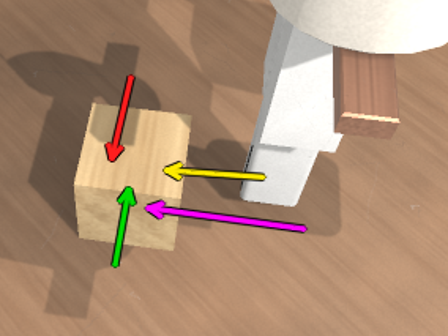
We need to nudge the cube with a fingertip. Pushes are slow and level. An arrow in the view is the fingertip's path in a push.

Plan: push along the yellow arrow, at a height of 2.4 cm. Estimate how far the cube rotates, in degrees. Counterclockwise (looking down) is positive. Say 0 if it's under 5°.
0
